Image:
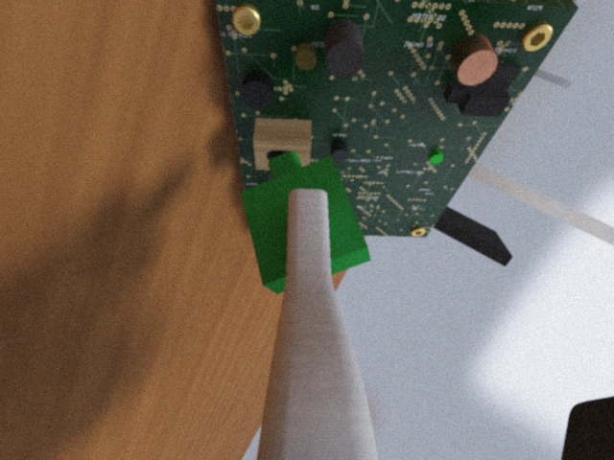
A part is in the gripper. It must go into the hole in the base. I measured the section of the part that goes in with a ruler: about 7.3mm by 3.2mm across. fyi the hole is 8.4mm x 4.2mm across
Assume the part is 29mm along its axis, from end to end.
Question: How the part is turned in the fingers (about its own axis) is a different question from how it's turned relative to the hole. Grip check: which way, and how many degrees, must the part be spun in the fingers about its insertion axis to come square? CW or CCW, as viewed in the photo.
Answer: CW 19.5°

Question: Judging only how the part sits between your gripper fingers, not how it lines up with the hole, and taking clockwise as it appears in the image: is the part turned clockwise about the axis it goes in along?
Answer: No

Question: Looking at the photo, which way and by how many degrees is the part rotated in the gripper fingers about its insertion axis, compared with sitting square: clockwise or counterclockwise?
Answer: counterclockwise, 19.5°

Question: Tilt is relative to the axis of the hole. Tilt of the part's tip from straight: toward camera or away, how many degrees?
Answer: Toward, 5.1°

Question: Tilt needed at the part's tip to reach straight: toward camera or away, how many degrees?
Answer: Away, 5.1°

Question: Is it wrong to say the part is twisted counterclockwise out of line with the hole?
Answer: No

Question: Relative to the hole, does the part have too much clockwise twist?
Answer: No.

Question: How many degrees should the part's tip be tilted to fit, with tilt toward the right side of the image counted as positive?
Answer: 16.3°

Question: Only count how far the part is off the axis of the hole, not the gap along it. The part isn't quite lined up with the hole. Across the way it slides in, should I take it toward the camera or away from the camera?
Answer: away

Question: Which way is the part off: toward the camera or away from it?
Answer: Toward the camera, 6 mm.

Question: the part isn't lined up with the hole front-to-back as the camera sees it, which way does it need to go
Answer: back, away from the camera
